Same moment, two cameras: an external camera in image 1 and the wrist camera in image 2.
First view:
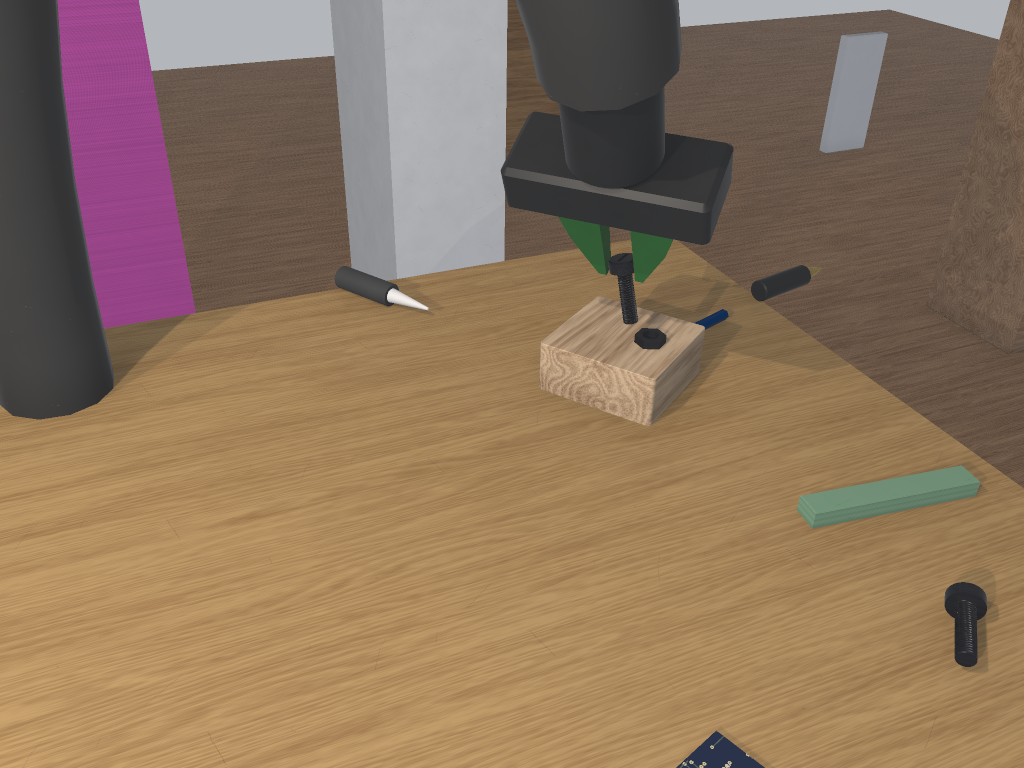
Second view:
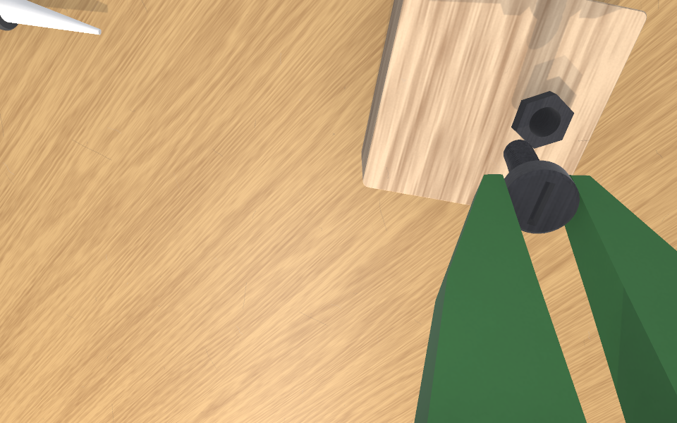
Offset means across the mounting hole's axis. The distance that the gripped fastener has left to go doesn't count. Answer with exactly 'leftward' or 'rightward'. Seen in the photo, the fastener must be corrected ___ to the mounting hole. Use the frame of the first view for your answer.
rightward

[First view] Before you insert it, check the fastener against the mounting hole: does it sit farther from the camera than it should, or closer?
Closer

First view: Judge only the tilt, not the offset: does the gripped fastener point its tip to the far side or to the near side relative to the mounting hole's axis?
near side
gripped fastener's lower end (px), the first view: (630,321)
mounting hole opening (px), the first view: (650,334)
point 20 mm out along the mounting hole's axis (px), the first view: (653,308)
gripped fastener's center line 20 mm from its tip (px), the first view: (627,293)
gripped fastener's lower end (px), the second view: (517,152)
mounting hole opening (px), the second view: (545,122)
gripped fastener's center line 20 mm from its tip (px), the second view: (526,172)
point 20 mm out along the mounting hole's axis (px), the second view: (569,138)
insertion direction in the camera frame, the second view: [0.03, -0.46, 0.89]
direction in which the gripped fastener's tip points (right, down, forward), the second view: [0.23, -0.43, 0.87]
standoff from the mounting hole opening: 11.3 mm
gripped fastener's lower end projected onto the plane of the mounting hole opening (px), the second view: (507,142)
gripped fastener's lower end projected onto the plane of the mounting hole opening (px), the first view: (629,336)

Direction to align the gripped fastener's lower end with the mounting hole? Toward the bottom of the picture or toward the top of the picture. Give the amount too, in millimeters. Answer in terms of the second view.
8.0 mm up
